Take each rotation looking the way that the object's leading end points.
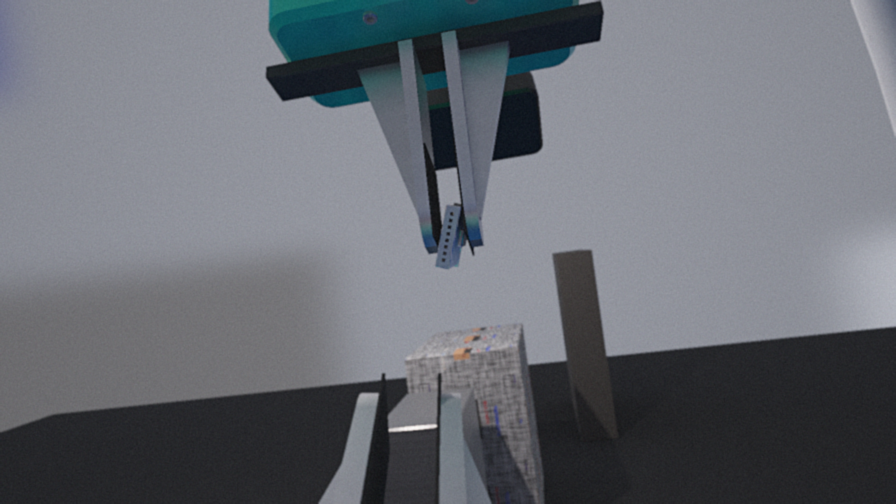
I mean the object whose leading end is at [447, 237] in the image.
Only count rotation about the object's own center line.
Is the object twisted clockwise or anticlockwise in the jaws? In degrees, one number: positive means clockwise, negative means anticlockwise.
-19.7
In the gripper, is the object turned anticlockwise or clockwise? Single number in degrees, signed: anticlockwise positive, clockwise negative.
19.7
